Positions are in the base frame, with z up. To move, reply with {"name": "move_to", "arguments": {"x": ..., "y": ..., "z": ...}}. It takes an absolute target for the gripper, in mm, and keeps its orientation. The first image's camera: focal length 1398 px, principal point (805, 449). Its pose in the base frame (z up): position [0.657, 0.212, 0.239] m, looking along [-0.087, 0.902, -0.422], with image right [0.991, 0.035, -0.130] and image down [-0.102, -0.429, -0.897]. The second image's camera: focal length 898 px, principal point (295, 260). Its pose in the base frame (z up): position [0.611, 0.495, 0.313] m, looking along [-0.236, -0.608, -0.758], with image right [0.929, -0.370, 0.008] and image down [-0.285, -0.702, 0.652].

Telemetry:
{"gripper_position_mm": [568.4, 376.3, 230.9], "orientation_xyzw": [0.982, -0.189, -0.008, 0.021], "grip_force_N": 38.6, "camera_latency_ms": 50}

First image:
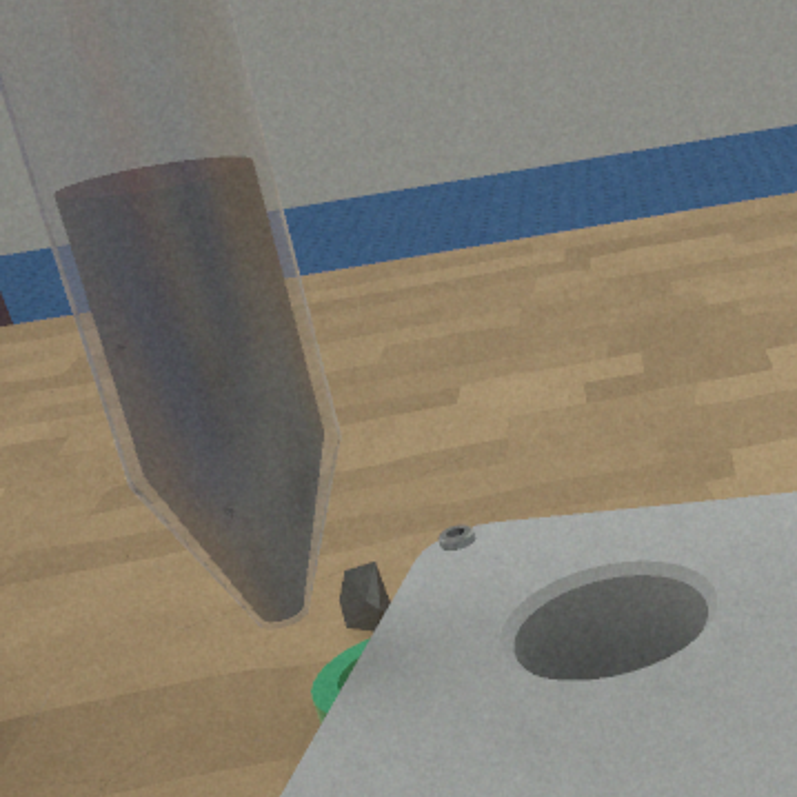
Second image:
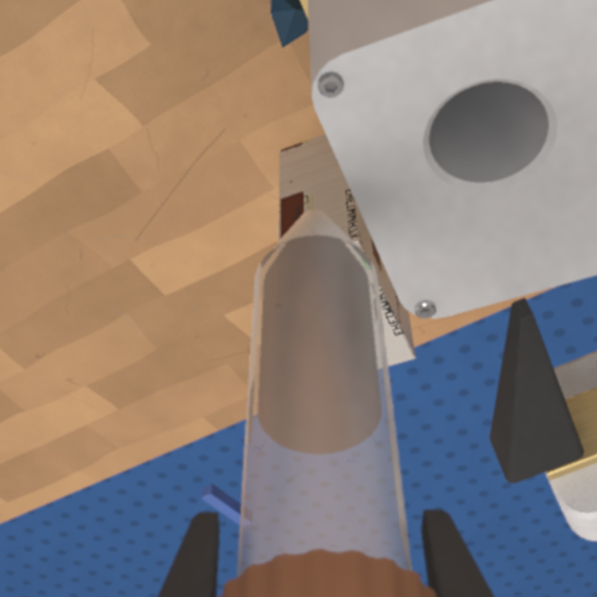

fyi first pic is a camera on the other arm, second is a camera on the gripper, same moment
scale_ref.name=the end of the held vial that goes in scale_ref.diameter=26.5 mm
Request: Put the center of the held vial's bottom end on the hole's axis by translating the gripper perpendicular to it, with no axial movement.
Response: {"name": "move_to", "arguments": {"x": 612.1, "y": 379.0, "z": 230.9}}
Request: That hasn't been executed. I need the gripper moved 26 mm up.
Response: {"name": "move_to", "arguments": {"x": 568.4, "y": 376.3, "z": 256.9}}
